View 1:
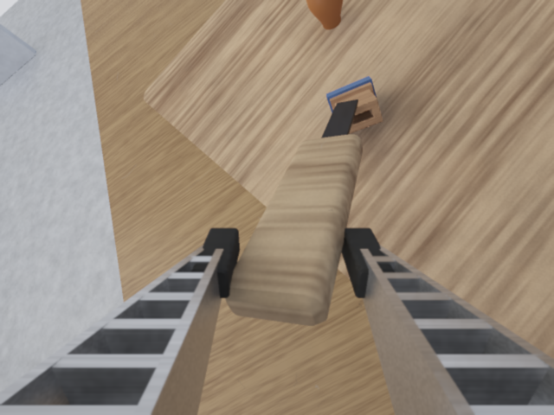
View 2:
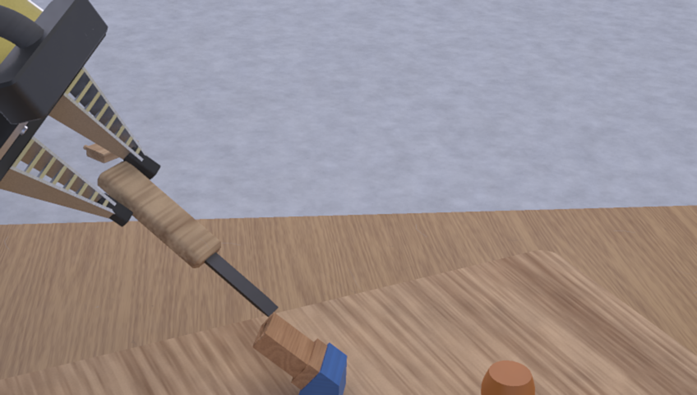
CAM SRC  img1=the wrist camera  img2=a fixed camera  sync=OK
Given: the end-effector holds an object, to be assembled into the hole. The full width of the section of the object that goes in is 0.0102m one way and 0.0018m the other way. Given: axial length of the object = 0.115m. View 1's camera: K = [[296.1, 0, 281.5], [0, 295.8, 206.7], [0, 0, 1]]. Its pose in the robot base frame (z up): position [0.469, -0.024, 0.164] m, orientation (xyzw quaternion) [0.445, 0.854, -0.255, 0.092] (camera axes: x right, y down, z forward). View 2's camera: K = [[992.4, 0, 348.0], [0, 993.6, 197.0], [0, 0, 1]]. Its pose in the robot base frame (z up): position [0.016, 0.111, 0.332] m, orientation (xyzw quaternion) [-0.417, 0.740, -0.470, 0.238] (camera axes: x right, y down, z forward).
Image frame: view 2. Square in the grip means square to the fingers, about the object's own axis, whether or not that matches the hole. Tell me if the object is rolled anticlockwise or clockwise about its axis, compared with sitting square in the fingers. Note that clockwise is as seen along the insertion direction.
Anticlockwise

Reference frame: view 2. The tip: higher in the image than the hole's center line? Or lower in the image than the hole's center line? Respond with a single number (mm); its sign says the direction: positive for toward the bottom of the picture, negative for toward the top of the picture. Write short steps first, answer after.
Tip at (273, 312), hole at (262, 329)
Gap along the axis ≈ 1.4 mm
Pushed straight in, it lands at (275, 313)
Its miss has a component of 19.9 px toward the top of the picture
Scale that way ≈ 1.94 px/mm
Offset = 19.9 / 1.94 = 10.3 mm
So: -10.3

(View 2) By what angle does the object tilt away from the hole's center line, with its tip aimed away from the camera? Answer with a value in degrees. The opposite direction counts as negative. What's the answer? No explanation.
-15

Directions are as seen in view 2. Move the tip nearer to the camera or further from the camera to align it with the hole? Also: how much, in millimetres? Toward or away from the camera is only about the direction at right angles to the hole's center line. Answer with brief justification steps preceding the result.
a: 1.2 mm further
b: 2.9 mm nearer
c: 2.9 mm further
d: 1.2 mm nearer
View 2: tip at (273, 312), hole at (262, 329)
View 1: tip at (347, 101), hole at (360, 118)
Let g be the gap along the axis, d the offset away from view 2's camera, and s the offset downward in view 2
s ≈ -10.2 mm
In view 2 it looks 0.9 mm out along the axis: 0.98 g + 0.18 d = 0.9
In view 1 it looks -2.0 mm across the axis (right is positive): -0.9 d + 0.45 s = -2.0
Solving: g = 1.4 mm, d = -2.9 mm
So: c

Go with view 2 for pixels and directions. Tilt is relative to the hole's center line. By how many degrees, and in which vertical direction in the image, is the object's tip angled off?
4° down

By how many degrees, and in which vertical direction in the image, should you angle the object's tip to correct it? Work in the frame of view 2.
4° up

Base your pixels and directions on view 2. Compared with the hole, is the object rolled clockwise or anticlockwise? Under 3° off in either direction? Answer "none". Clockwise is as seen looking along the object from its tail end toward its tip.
Clockwise
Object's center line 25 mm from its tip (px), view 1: (339, 124)
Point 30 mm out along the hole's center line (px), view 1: (368, 136)
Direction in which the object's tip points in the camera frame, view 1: [0.30, -0.63, 0.71]
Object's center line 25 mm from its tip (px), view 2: (237, 281)
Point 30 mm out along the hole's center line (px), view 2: (217, 295)
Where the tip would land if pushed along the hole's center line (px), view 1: (347, 101)
